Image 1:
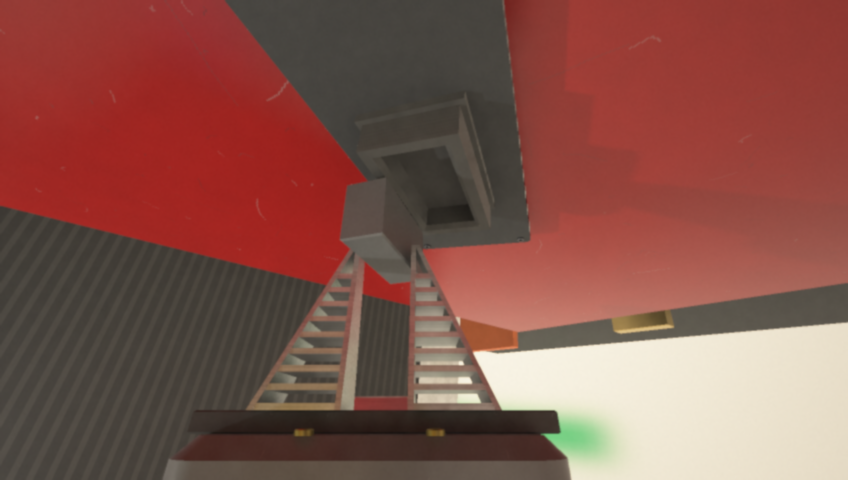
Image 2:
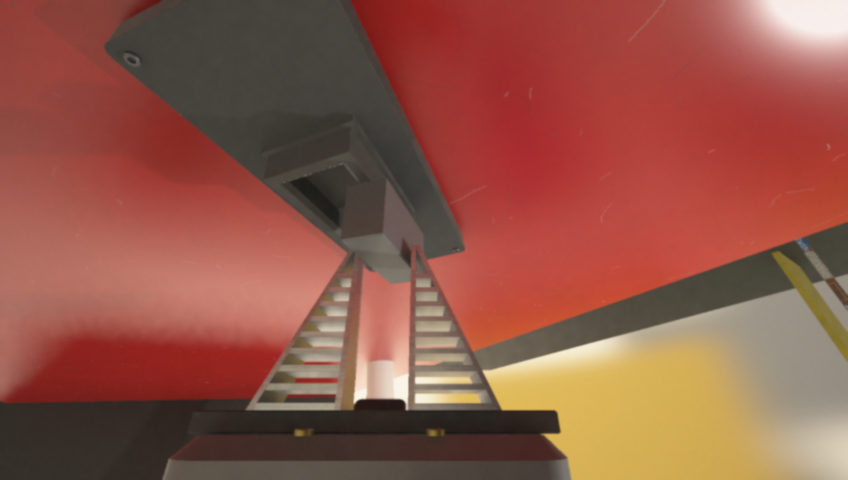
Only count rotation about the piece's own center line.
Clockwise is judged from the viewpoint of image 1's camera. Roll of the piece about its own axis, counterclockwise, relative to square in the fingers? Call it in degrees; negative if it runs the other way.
17.6

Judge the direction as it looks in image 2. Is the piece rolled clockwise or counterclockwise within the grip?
counterclockwise
